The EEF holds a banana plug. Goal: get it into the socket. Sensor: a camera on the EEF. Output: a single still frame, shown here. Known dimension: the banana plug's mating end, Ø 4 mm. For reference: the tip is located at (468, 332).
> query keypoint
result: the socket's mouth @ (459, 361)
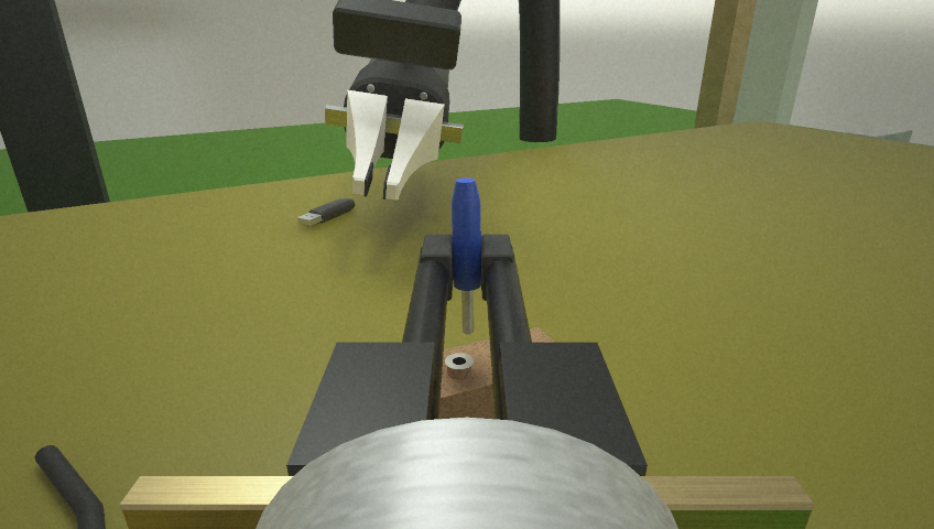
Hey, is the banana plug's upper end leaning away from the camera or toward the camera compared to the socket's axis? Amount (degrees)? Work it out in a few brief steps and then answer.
If it were straight, the banana plug would be seen about 59° from end-on
It's seen about 60° from end-on
Its upper end leans 60 - 59 = 1° away from the camera, so its tip points toward the camera
Final answer: 1° away

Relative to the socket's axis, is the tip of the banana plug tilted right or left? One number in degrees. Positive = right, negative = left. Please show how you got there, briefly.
Tip at (468, 332)
50 mm back along its center line: (465, 190)
If it were straight, that would be at (468, 191)
The difference has a component of 2.6 px left
At about 3.26 px/mm, that's 2.6 / 3.26 = 0.8 mm
Its upper end leans asin(0.8 / 50) = 1° that way, so its tip points right
Final answer: +1

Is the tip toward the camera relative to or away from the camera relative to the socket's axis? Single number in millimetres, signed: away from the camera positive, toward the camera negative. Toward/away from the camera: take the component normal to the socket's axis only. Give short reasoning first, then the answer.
Tip at (468, 332), socket at (459, 361)
Gap along the axis ≈ 7.2 mm
Pushed straight in, it lands at (468, 350)
Its miss has a component of 10.6 px away from the camera
Scale that way ≈ 1.63 px/mm
Offset = 10.6 / 1.63 = 6.5 mm
Final answer: +6.5
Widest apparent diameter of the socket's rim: 14 px
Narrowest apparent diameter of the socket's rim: 8 px
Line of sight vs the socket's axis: 56°
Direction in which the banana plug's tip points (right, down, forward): [0.02, 0.92, 0.38]
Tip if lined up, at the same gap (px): (459, 342)
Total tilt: 2°
